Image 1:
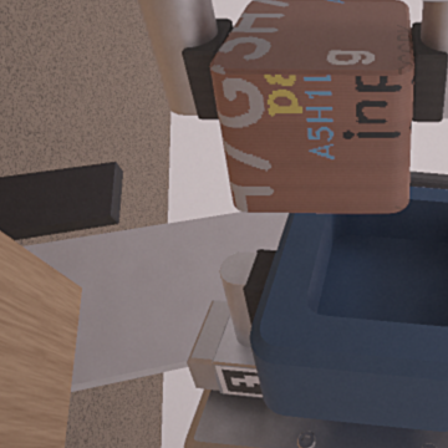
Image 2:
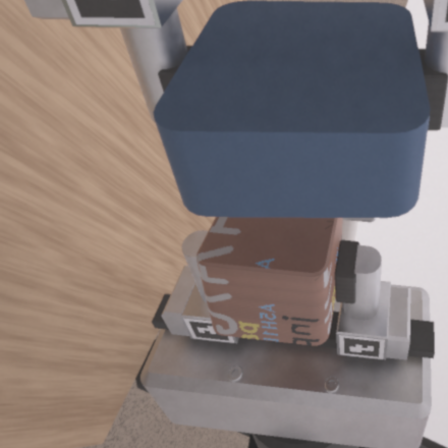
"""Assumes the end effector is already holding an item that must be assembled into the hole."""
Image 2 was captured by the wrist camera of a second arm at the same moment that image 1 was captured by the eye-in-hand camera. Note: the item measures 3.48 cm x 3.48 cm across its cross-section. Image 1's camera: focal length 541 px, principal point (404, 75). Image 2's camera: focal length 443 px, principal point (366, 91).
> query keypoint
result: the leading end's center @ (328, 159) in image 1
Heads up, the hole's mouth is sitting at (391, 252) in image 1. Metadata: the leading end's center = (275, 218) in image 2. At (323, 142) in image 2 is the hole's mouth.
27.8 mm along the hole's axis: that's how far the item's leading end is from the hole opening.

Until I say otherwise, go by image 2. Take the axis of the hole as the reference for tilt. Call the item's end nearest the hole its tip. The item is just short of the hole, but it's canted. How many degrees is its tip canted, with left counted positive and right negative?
-2°
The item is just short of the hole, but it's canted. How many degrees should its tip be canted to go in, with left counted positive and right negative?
+2°
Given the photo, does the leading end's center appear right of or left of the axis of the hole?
Left
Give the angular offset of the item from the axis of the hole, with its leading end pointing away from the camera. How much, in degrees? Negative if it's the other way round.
5
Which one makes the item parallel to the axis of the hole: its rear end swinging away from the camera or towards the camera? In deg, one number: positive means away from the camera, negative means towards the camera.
5
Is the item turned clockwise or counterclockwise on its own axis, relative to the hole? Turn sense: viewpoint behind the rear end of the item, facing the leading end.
Counterclockwise
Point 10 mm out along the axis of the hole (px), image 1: (392, 225)
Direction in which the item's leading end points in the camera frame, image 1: [-0.03, 0.88, 0.48]
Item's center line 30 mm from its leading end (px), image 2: (282, 285)
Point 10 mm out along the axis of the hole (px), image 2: (325, 170)
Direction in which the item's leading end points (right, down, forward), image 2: [0.03, -0.86, -0.51]
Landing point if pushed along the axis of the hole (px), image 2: (264, 146)
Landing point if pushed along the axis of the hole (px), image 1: (333, 241)
